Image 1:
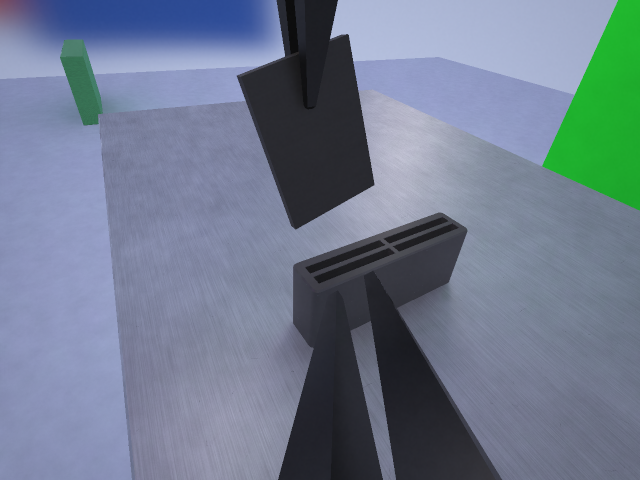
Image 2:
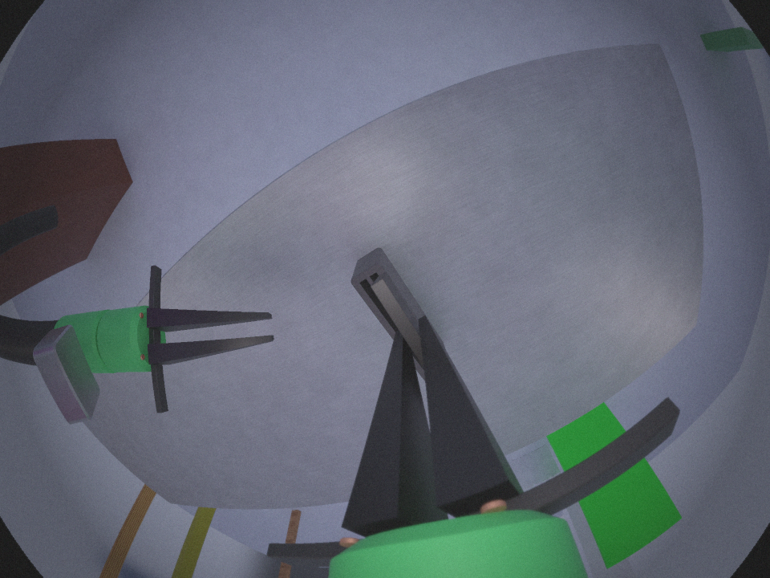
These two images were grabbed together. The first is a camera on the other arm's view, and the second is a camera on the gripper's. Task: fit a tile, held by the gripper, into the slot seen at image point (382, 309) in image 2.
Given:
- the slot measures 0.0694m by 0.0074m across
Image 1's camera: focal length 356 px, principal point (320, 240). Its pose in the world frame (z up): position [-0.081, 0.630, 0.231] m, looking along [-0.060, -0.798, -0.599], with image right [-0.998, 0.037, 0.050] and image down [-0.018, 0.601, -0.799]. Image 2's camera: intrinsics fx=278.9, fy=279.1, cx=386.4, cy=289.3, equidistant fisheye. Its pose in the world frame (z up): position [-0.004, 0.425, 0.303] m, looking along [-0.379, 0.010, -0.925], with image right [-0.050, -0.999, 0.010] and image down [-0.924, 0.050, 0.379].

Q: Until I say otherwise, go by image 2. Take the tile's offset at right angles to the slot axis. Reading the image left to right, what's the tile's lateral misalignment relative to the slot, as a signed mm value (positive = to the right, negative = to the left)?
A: +19.5 mm
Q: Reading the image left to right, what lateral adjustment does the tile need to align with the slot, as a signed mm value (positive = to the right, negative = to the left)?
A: -19.5 mm
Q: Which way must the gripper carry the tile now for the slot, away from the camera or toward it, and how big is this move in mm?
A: Away from the camera, 17.5 mm.
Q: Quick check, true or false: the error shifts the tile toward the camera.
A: True
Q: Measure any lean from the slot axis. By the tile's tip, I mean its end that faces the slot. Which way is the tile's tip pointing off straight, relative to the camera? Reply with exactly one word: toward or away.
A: away
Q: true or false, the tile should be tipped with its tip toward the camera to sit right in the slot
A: true
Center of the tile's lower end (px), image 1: (334, 205)
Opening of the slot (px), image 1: (356, 264)
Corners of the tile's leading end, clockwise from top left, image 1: (291, 226), (369, 182), (374, 185), (295, 229)
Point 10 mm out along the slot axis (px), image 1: (357, 253)
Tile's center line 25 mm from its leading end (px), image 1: (326, 174)
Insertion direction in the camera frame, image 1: [-0.05, 0.80, 0.60]
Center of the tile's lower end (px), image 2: (404, 309)
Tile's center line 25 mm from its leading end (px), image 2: (406, 314)
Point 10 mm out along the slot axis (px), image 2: (382, 313)
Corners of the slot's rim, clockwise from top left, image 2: (359, 283), (365, 278), (404, 333), (398, 336)
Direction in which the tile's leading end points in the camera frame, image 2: [0.01, -0.10, 1.00]
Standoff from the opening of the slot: 38.6 mm
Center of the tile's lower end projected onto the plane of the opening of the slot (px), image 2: (402, 291)
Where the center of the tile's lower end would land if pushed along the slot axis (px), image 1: (330, 247)
